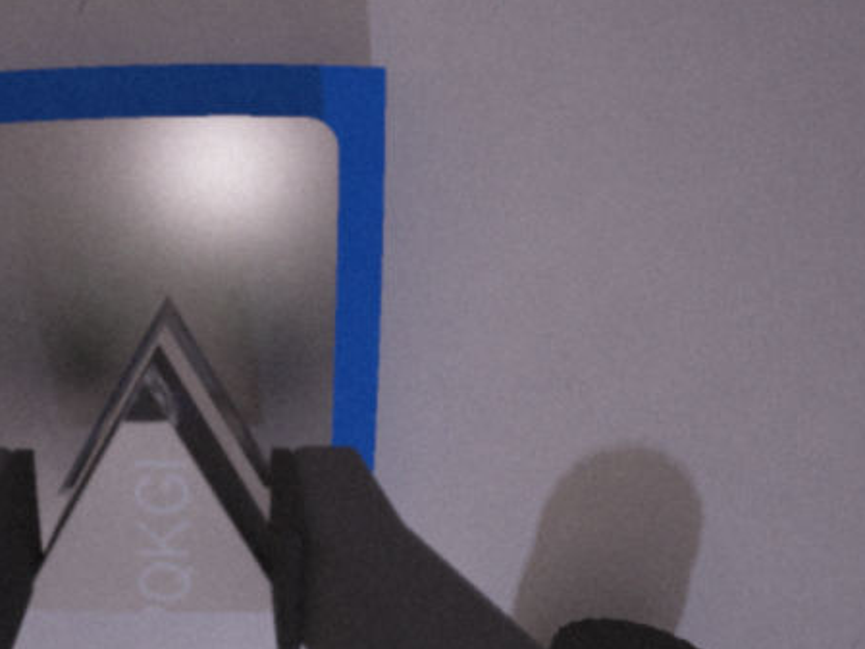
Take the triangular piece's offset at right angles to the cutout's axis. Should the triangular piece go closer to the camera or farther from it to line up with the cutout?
Farther

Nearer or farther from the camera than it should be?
nearer
